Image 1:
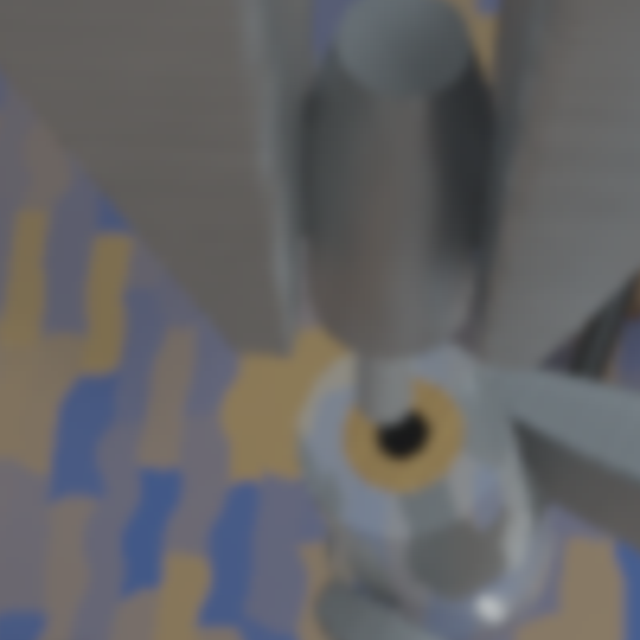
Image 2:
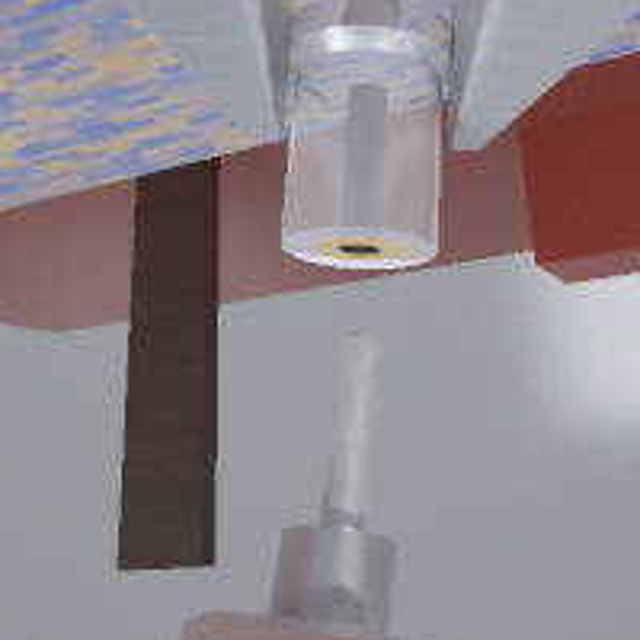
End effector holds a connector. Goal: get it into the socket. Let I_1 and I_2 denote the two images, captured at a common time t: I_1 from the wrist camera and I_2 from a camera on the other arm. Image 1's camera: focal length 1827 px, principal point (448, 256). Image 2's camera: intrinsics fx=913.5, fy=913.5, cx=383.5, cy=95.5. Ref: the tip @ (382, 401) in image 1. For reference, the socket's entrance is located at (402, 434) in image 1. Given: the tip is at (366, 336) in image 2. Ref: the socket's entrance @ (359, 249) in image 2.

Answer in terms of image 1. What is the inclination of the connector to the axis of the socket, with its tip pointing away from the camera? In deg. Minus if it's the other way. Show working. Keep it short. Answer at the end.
Tip at (382, 401)
30 mm back along its center line: (395, 188)
If it were straight, that would be at (303, 183)
The difference has a component of 31.1 px toward the camera
At about 15.21 px/mm, that's 31.1 / 15.21 = 2.0 mm
Its tail end leans asin(2.0 / 30) = 4° that way, so its tip points away from the camera
Final answer: 4
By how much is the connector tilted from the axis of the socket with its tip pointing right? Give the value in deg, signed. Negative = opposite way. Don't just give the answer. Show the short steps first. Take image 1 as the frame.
Tip at (382, 401)
30 mm back along its center line: (395, 188)
If it were straight, that would be at (303, 183)
The difference has a component of 85.1 px right
At about 17.95 px/mm, that's 85.1 / 17.95 = 4.7 mm
Its tail end leans asin(4.7 / 30) = 9° that way, so its tip points left
Final answer: -9
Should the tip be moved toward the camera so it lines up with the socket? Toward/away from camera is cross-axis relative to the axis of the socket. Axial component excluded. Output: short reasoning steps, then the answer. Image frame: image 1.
Image 1: tip at (382, 401), socket at (402, 434)
Image 2: tip at (366, 336), socket at (359, 249)
Let g be the gap along the axis, d the offset away from image 1's camera, and s the offset to the right in image 1
s ≈ -0.5 mm
In image 1 it looks 2.6 mm out along the axis: 0.41 g + 0.91 d = 2.6
In image 2 it looks 8.5 mm out along the axis: 0.97 g + 0.2 d - 0.16 s = 8.5
Solving: g = 8.9 mm, d = -1.2 mm
Final answer: no
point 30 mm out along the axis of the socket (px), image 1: (333, 241)
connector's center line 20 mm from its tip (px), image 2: (336, 562)
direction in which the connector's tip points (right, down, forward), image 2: [0.12, -0.83, 0.55]
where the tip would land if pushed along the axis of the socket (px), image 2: (370, 248)
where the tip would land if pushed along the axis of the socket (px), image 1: (400, 449)
